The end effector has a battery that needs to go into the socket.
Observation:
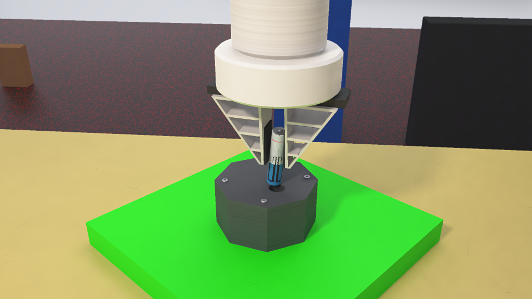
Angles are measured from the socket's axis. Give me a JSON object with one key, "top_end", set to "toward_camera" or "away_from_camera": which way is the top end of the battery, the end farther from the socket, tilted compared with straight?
{"top_end": "toward_camera"}
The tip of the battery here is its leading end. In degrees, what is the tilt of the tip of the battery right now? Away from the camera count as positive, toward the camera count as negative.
+9°
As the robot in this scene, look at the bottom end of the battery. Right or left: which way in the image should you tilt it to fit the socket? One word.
right
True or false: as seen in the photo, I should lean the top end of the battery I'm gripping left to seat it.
True
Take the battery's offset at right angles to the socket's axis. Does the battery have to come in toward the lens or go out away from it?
in
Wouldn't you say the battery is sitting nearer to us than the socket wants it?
No
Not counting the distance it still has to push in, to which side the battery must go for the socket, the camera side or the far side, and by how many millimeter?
To the camera side, 7 mm.
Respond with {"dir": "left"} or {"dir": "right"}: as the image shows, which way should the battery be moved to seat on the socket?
{"dir": "right"}
